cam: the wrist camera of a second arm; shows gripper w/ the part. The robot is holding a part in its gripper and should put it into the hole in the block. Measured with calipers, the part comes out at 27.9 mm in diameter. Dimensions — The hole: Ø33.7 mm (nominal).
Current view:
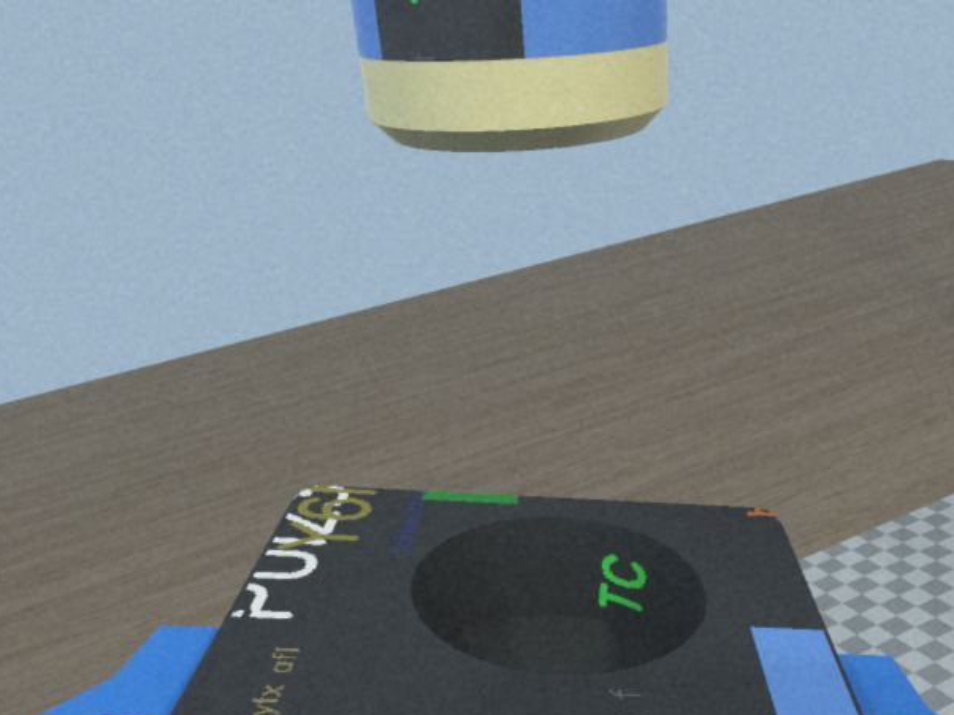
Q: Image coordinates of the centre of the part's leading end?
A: (520, 129)

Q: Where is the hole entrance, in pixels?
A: (560, 585)

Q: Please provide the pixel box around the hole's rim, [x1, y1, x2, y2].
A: [410, 517, 706, 674]

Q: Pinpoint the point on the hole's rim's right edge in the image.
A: (705, 591)

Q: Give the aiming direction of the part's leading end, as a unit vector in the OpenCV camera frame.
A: [0.04, 0.88, 0.47]

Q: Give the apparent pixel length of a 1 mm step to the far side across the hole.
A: 4.6

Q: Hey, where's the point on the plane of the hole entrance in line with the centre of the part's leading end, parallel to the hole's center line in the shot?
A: (505, 571)

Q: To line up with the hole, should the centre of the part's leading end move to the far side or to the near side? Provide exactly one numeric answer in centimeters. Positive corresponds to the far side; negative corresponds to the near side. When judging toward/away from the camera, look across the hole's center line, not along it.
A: -0.26

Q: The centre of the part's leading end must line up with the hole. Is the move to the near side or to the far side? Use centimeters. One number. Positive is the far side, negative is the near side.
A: -0.26

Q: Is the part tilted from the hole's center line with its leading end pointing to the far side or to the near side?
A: far side

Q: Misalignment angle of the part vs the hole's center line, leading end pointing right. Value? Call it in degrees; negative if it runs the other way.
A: 7
